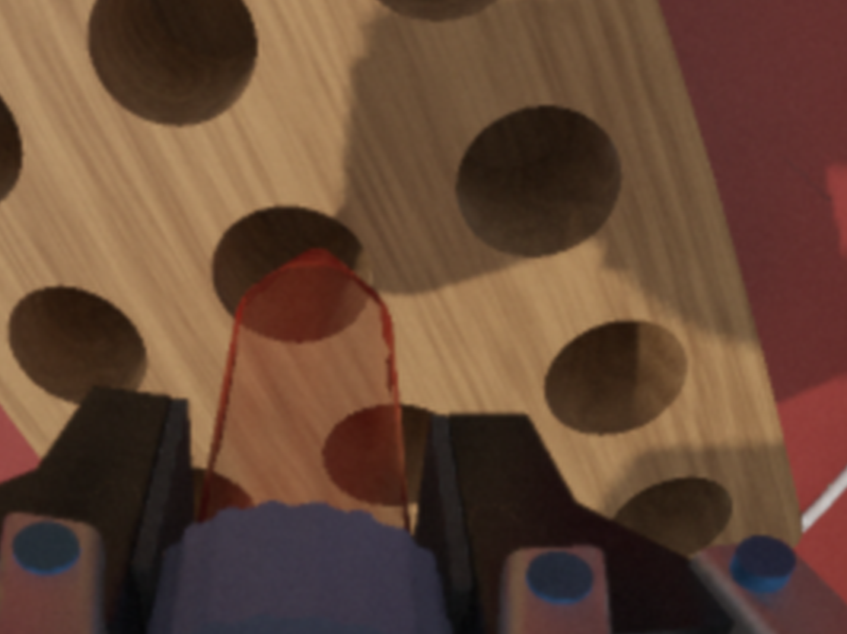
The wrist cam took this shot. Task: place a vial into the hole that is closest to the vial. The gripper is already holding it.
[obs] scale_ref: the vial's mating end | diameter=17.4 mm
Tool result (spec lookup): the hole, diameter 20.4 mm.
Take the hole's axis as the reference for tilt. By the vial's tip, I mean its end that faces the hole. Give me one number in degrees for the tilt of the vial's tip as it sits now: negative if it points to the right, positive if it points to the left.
+2°
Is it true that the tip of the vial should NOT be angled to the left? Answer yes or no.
yes
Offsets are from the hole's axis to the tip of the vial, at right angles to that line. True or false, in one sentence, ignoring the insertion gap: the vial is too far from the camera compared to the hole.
False, it is not too far from the camera.
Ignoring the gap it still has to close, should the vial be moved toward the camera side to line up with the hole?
No
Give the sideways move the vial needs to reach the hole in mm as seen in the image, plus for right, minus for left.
-3.0 mm
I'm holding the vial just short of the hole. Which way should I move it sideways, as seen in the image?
Left.
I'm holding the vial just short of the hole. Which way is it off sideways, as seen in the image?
Right.
